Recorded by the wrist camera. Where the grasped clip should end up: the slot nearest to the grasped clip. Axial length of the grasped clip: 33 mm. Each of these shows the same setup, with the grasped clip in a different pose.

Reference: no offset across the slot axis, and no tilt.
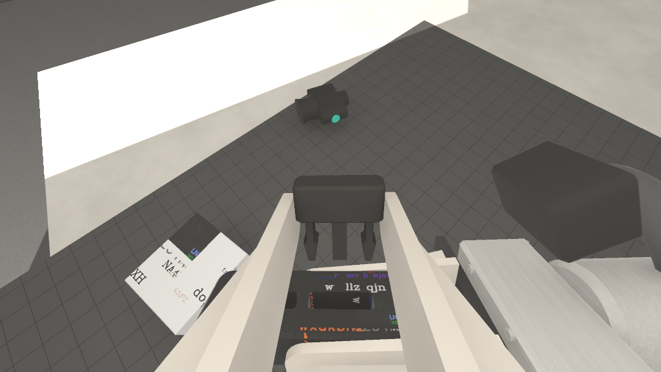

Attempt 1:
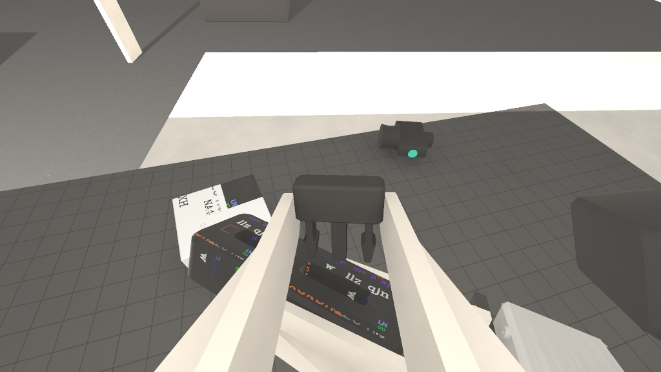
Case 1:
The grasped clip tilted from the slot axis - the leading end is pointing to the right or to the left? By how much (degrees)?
Right, 14°
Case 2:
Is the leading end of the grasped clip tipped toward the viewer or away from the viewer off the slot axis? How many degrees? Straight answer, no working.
Away, 12°
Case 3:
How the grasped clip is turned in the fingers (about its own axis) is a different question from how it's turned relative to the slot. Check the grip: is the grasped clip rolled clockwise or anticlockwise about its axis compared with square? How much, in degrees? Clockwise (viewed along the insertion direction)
Clockwise, 5°
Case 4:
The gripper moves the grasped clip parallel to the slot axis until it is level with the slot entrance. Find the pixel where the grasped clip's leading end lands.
(334, 273)
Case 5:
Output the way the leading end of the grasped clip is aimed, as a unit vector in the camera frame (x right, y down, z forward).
[0.03, 0.89, 0.45]

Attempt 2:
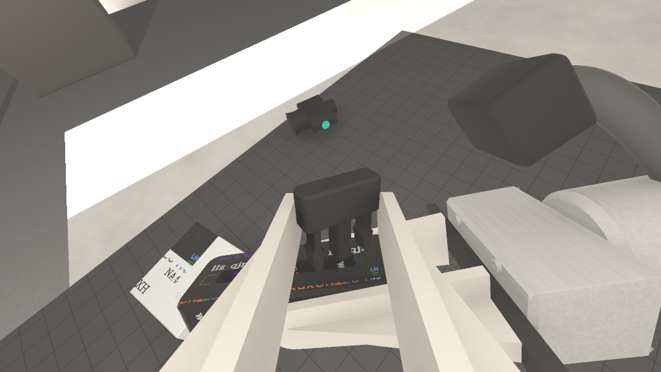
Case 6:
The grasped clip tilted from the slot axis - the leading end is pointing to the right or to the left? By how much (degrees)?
Left, 8°
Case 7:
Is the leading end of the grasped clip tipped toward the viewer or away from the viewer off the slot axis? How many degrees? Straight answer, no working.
Away, 8°
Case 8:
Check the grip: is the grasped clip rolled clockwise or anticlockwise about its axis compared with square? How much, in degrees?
Anticlockwise, 32°
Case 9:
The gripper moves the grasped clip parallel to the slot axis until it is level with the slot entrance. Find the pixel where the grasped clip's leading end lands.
(343, 270)
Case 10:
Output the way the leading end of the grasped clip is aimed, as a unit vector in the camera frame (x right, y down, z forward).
[0.03, 0.89, 0.45]

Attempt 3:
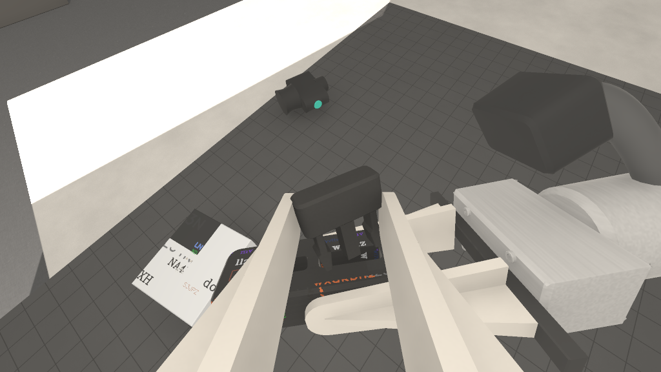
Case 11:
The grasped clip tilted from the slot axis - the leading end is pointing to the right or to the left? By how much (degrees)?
Right, 4°
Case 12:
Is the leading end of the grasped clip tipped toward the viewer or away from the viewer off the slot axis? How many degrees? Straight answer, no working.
Away, 3°
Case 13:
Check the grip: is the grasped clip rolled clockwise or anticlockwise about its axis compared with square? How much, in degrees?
Anticlockwise, 25°
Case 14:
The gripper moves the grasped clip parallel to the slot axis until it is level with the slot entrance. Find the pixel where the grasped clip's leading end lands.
(353, 273)
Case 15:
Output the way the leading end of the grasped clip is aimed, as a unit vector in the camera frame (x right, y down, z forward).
[0.21, 0.84, 0.50]

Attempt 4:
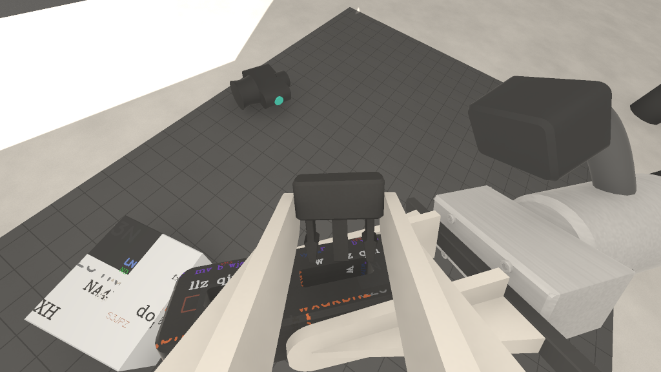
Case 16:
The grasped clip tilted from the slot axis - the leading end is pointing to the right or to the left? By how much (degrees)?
Right, 1°
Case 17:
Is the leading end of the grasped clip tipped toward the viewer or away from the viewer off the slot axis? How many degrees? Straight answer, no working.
Toward, 7°
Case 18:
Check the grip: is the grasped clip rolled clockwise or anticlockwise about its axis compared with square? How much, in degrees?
0°
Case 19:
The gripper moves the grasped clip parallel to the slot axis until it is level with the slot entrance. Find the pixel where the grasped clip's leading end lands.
(341, 267)
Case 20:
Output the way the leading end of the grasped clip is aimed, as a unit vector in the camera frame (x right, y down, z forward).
[0.05, 0.93, 0.35]

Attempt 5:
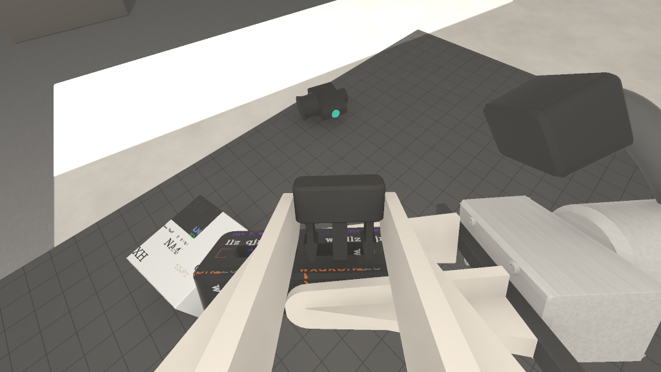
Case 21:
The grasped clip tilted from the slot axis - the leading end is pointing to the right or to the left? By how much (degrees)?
Left, 2°
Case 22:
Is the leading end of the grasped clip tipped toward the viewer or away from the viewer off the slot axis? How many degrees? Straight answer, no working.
Away, 5°
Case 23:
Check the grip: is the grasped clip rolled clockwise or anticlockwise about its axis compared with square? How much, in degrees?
Anticlockwise, 2°
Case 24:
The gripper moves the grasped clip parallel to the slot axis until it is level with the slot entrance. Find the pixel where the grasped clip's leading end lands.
(340, 263)
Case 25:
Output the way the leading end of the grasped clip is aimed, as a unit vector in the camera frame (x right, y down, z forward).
[0.03, 0.89, 0.45]

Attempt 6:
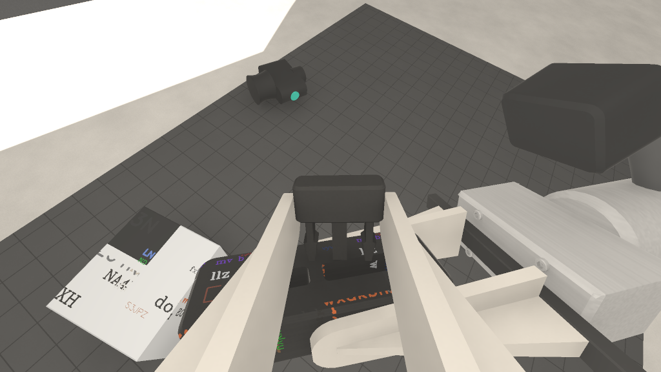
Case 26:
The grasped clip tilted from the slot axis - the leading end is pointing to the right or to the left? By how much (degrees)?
0°
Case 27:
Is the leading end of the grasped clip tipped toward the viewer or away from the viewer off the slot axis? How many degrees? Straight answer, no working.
0°
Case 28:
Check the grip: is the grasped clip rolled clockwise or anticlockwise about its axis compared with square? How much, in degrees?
0°
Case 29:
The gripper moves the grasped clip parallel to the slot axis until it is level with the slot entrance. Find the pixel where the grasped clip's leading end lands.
(340, 255)
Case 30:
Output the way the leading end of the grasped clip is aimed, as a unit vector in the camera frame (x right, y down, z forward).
[0.03, 0.89, 0.45]

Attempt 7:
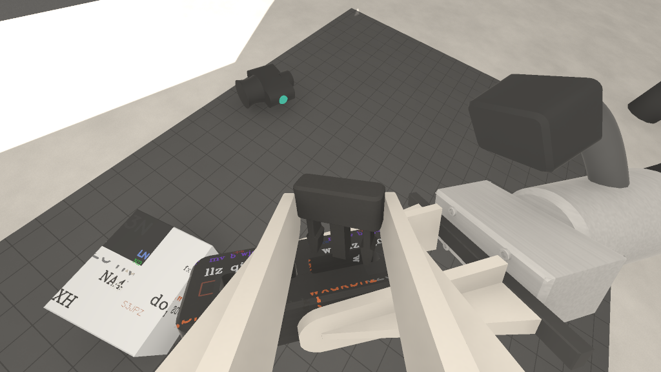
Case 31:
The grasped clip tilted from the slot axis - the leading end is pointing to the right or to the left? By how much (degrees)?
Right, 2°
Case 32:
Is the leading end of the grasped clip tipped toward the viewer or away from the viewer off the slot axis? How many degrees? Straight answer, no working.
Away, 6°
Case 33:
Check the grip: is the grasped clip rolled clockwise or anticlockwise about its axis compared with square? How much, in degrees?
Clockwise, 18°
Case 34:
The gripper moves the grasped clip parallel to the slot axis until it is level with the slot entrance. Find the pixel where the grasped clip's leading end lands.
(342, 259)
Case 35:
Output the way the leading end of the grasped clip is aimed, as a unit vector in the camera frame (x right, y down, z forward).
[0.07, 0.84, 0.54]
